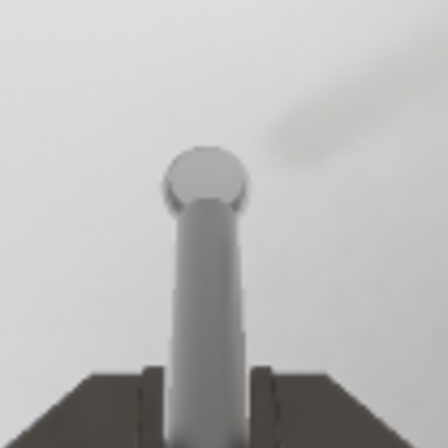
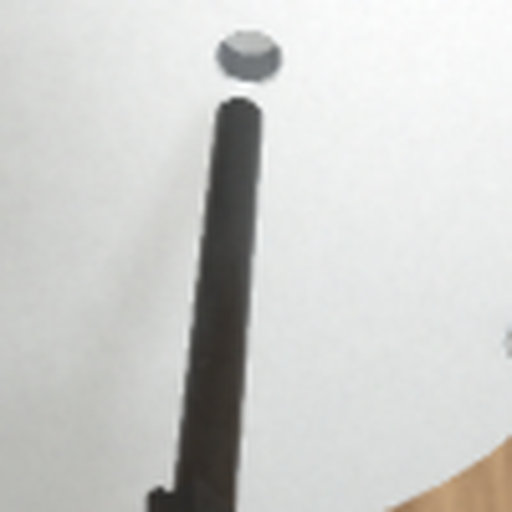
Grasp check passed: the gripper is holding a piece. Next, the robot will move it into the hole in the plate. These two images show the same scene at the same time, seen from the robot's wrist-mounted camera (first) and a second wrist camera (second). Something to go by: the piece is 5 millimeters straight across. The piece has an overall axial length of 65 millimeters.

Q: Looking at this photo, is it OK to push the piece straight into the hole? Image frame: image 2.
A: Yes. It's lined up and straight, so push it straight in.
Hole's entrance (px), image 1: [206, 189]
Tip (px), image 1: [207, 227]
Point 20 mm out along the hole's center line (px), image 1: [207, 249]
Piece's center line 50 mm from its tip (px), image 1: [208, 424]
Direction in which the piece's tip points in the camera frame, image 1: [0.00, -0.27, 0.96]
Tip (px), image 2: [239, 117]
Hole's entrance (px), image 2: [248, 59]
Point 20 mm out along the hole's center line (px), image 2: [238, 176]
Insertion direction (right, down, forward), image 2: [0.00, -0.46, 0.89]
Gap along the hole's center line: 11.0 mm
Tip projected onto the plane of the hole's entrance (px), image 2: [245, 55]
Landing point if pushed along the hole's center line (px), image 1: [207, 196]
